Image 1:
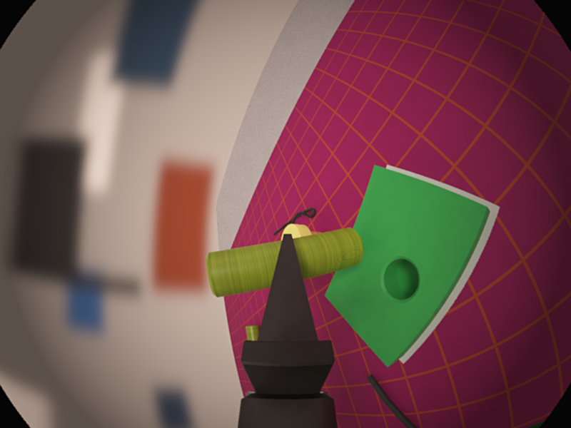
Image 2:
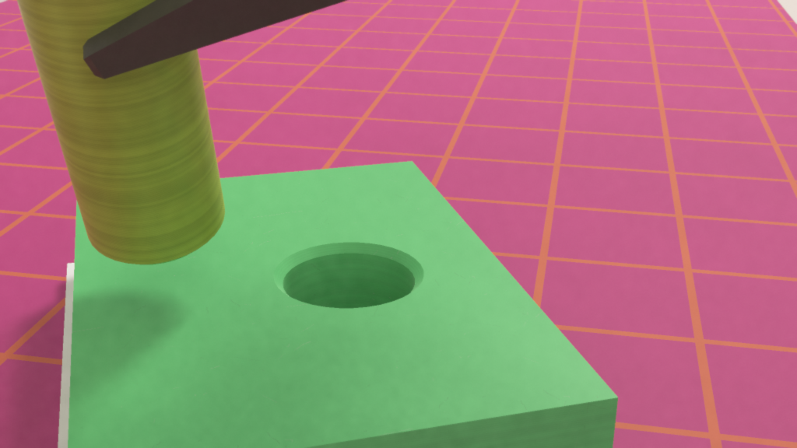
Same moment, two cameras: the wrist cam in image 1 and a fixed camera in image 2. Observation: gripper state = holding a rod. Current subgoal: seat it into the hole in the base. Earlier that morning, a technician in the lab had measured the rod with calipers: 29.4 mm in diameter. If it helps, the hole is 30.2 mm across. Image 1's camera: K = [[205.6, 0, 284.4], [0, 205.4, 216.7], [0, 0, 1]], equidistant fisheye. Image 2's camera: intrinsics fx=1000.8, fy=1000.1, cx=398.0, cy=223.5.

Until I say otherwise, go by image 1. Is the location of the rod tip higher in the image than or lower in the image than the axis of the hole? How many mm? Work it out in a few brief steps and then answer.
Tip at [353, 246], hole at [399, 279]
Gap along the axis ≈ 14.3 mm
Pushed straight in, it lands at [365, 245]
Its miss has a component of 38.0 px toward the top of the picture
Scale that way ≈ 1.31 px/mm
Offset = 38.0 / 1.31 = 29.0 mm
Final answer: Higher, 29.0 mm
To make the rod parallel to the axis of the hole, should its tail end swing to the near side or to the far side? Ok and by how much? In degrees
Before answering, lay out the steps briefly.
If it were straight, the rod would be seen about 42° from end-on
It's seen about 57° from end-on
Its tail end leans 57 - 42 = 15° to the far side, so its tip points to the near side
Final answer: Near side, 15 degrees
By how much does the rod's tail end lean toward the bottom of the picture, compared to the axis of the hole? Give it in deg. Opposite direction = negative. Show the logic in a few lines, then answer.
Tip at [353, 246]
50 mm back along its center line: [292, 260]
If it were straight, that would be at [298, 245]
The difference has a component of 12.7 px toward the bottom of the picture
At about 1.53 px/mm, that's 12.7 / 1.53 = 8.3 mm
Its tail end leans asin(8.3 / 50) = 10° that way, so its tip points toward the top of the picture
Final answer: 10
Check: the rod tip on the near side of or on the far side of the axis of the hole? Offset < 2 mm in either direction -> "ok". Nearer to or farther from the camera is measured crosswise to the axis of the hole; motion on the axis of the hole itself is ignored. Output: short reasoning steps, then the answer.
Image 1: tip at [353, 246], hole at [399, 279]
Image 2: tip at [158, 224], hole at [349, 273]
Let g be the gap along the axis, d the offset away from image 1's camera, and s the offset downward in image 1
s ≈ -29.0 mm
In image 1 it looks 27.6 mm out along the axis: 0.51 g + 0.85 d + 0.16 s = 27.6
In image 2 it looks 11.2 mm out along the axis: 0.9 g - 0.33 d - 0.28 s = 11.2
Solving: g = 14.2 mm, d = 29.4 mm
Final answer: Far side
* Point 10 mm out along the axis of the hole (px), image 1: [392, 281]
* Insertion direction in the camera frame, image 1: [0.88, 0.08, 0.47]
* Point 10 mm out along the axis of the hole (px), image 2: [348, 232]
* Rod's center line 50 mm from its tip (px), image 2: [109, 20]
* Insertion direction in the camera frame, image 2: [-0.01, 0.92, 0.39]
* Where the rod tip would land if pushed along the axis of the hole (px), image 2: [163, 283]
